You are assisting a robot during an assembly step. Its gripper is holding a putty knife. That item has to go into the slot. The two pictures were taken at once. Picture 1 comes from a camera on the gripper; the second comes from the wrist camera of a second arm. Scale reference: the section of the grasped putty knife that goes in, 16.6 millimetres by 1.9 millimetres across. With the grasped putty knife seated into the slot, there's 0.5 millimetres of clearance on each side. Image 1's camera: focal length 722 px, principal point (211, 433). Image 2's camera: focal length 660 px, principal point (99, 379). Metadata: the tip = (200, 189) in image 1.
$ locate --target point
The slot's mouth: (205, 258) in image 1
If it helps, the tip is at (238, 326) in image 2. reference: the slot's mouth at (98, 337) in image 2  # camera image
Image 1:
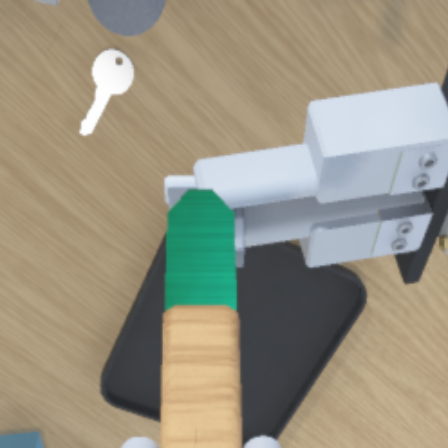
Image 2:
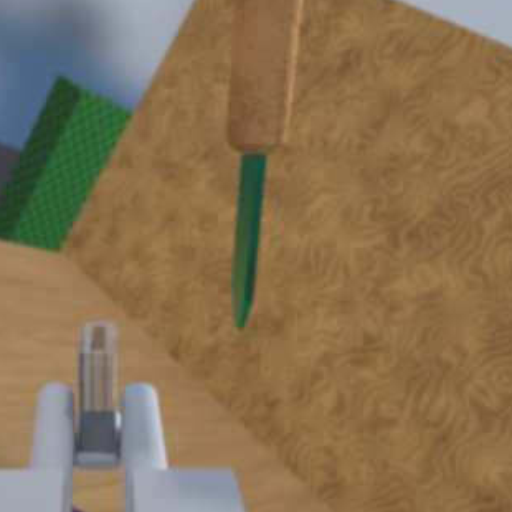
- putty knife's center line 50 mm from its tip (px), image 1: (201, 364)
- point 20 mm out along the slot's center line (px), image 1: (205, 316)
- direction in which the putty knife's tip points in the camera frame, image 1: [-0.01, -0.92, 0.40]
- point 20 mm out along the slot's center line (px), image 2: (98, 246)
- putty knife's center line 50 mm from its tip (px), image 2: (260, 77)
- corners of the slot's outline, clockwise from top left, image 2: (93, 325), (105, 325), (104, 350), (90, 349)
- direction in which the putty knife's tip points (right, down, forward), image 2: [0.00, 0.93, 0.37]
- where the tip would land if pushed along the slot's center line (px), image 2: (237, 336)
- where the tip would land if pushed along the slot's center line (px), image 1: (200, 182)
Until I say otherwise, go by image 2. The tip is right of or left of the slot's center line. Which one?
right
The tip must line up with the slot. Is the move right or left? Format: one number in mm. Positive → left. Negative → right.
+31
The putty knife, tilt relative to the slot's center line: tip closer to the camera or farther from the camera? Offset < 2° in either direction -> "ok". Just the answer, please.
ok
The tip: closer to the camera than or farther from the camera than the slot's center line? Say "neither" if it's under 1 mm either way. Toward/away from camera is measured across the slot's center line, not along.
farther
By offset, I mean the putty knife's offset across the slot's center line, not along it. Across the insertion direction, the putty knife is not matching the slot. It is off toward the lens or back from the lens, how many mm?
Back from the lens, 4 mm.
